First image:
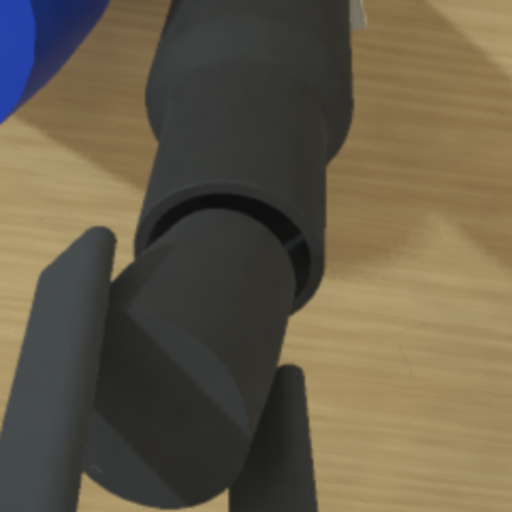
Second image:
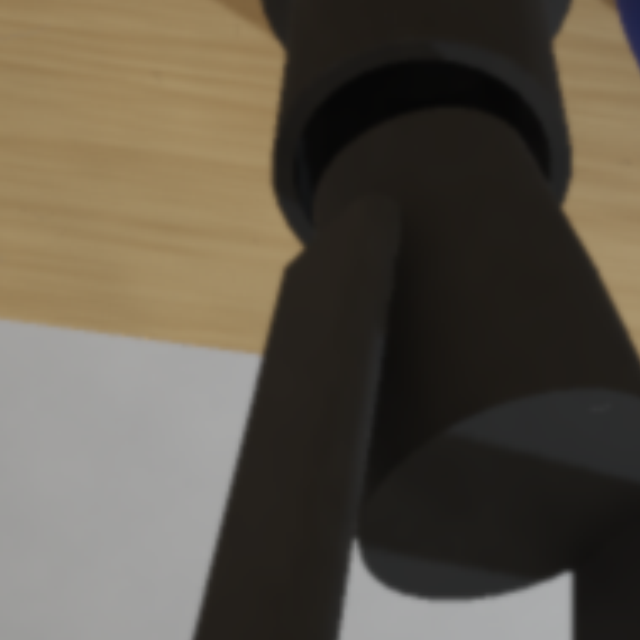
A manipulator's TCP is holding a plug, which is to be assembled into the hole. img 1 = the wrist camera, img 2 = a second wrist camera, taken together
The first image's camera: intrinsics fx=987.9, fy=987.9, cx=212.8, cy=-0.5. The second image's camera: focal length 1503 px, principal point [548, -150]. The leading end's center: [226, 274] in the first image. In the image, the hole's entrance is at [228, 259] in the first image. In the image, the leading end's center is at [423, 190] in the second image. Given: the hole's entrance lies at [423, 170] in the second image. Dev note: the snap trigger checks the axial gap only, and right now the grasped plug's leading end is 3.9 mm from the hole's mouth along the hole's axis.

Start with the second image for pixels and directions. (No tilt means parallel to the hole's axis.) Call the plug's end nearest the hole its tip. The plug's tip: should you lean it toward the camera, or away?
away
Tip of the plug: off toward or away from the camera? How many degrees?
Toward, 12.3°
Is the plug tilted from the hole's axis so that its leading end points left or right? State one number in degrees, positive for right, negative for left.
-12.4
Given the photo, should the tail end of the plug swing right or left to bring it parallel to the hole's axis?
left
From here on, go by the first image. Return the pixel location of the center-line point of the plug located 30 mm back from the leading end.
[165, 373]
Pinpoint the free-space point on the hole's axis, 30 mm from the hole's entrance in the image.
[210, 393]
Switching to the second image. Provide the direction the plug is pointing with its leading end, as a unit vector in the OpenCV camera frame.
[-0.30, -0.55, 0.78]
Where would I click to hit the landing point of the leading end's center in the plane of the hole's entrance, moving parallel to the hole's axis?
[423, 170]
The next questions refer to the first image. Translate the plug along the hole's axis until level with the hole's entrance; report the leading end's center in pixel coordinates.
[228, 259]
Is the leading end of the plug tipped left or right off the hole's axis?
right
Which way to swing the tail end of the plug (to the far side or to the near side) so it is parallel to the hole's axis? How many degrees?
far side, 11.2 degrees
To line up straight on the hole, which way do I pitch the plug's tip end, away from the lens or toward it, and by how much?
Toward the lens, 11.2°
